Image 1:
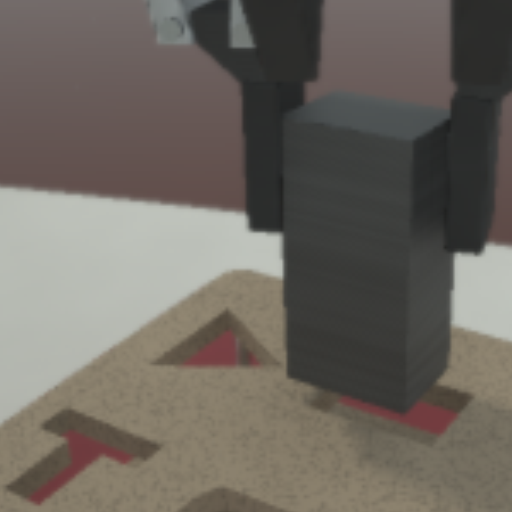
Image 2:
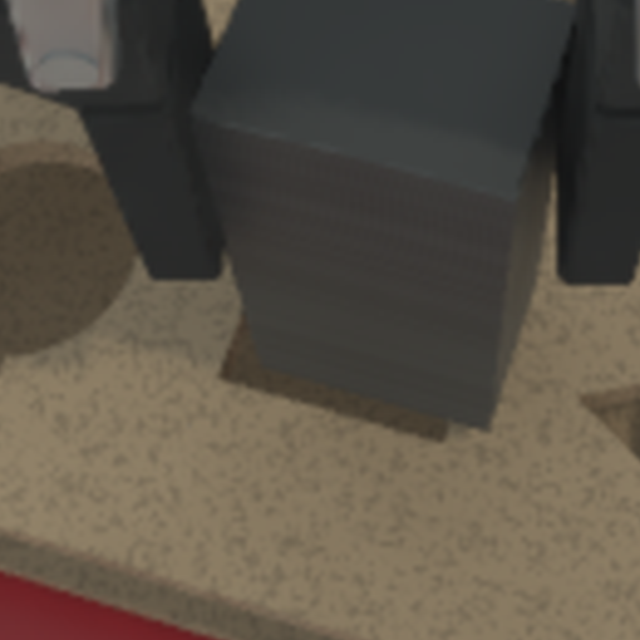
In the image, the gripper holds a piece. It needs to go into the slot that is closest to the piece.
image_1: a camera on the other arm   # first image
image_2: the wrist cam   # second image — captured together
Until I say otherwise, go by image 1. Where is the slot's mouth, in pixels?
(392, 400)
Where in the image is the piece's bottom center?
(368, 374)
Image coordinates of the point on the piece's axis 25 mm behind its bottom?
(369, 272)
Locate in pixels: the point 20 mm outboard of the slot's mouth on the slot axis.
(394, 321)
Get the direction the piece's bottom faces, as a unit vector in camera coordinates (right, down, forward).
[-0.03, 0.86, 0.51]
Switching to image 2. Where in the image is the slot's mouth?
(356, 332)
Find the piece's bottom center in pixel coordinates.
(400, 323)
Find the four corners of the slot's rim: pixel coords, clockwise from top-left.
(274, 229), (494, 289), (443, 444), (216, 379)
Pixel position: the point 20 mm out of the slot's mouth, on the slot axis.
(347, 265)
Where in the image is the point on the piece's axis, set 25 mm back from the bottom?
(395, 232)
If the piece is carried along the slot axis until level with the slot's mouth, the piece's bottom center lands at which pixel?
(401, 340)
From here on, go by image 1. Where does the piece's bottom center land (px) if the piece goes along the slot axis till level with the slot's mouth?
(368, 394)
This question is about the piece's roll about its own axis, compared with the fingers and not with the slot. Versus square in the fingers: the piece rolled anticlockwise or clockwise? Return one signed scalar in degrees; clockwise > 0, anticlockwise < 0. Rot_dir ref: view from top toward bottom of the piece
16
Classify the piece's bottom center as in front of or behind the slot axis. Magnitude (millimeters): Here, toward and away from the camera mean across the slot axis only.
2.2 mm behind
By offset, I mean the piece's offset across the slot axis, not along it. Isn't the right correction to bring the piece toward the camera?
Yes
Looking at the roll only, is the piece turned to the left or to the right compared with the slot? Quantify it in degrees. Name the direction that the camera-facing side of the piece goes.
0 deg
